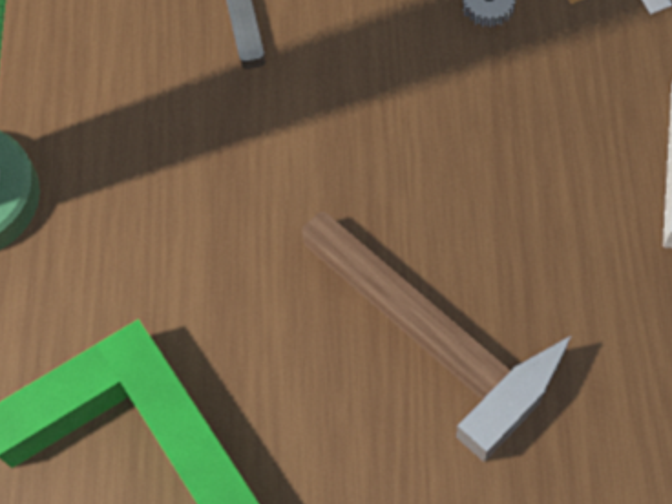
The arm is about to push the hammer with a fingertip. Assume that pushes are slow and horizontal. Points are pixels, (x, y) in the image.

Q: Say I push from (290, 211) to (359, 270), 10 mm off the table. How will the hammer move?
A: It slides along with almost no turn.
